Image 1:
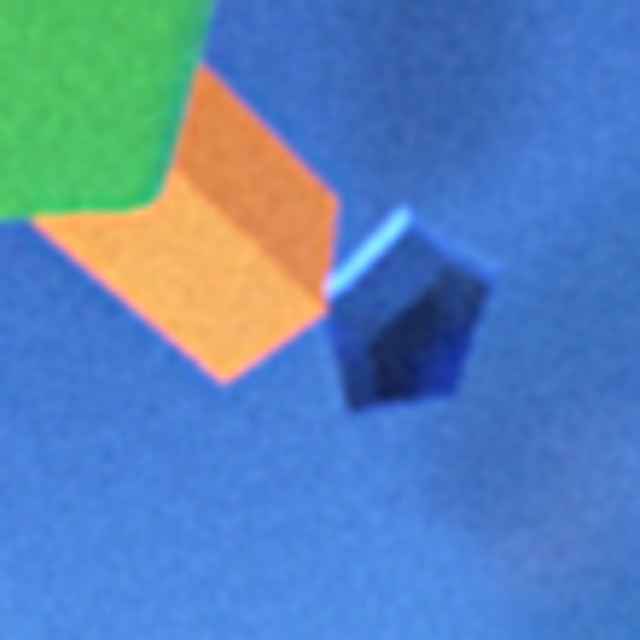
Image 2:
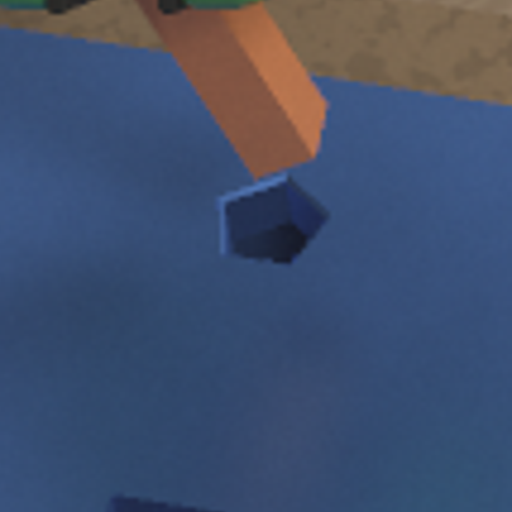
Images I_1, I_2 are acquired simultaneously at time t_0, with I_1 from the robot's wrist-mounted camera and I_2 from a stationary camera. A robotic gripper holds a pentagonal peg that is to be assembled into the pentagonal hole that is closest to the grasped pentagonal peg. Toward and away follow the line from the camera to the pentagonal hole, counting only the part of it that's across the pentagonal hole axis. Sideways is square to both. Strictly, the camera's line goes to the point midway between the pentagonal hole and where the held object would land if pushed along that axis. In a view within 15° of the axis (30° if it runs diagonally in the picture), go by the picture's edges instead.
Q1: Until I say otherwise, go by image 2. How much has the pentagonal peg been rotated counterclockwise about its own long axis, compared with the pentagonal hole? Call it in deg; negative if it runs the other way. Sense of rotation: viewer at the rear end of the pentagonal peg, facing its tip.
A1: 22.2

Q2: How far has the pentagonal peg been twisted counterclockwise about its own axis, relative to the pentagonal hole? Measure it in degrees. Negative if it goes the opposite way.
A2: 22.2

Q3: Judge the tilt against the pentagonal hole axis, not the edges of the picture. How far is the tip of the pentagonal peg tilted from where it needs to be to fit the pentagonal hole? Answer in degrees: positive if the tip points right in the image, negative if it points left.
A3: +16.1°

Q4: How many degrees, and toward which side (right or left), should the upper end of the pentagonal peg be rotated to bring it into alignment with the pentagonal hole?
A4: 16.1° to the right

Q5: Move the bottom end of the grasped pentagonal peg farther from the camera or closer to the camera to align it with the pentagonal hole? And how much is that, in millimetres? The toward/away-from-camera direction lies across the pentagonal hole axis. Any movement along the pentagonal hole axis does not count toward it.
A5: farther, 2.1 mm

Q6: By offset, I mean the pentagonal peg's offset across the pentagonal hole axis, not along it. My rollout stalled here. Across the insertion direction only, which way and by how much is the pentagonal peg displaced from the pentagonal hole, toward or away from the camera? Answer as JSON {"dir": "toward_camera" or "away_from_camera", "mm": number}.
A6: {"dir": "toward_camera", "mm": 2.1}

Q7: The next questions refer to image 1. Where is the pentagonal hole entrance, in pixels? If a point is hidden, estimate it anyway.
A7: [400, 318]

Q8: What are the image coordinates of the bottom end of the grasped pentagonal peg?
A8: [266, 287]

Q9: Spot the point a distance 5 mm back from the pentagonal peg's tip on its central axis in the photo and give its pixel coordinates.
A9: [191, 219]

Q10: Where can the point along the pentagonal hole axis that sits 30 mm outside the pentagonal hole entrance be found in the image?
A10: [47, 20]

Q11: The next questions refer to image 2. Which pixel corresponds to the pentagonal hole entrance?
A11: [269, 221]

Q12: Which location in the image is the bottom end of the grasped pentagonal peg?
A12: [282, 137]

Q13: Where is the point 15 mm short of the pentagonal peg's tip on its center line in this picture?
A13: [206, 21]

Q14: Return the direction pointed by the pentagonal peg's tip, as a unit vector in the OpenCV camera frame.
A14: [0.29, 0.61, 0.74]

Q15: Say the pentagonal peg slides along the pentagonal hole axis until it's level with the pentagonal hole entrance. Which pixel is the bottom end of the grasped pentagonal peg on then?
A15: [298, 238]

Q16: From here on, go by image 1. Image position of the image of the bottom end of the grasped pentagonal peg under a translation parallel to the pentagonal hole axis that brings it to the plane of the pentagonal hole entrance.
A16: [390, 385]

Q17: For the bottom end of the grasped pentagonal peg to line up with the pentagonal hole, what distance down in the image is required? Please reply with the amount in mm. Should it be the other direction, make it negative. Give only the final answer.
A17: -2.3

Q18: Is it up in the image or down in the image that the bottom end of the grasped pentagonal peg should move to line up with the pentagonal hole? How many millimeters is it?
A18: up, 2.3 mm
